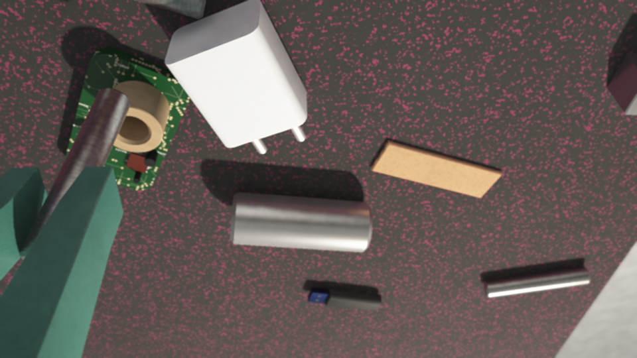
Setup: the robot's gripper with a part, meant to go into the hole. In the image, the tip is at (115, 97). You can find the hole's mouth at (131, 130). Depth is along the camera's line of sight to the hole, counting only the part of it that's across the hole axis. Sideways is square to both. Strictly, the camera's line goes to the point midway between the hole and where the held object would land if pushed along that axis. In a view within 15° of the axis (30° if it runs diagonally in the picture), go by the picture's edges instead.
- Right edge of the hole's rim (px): (147, 136)
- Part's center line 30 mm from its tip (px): (84, 164)
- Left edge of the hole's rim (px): (114, 124)
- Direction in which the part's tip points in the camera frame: [0.14, -0.84, 0.52]
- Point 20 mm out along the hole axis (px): (119, 165)
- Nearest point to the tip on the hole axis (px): (127, 141)
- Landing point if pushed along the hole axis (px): (119, 86)
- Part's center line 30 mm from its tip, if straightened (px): (93, 153)
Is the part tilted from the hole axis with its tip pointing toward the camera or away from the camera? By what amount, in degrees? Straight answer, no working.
Toward, 15.1 degrees
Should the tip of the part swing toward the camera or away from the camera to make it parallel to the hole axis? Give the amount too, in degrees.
Away, 15.1 degrees
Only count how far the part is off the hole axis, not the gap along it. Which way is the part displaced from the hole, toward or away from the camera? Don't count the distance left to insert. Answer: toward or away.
toward
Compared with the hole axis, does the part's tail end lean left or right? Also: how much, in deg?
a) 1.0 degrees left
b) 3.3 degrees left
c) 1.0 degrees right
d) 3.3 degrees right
b
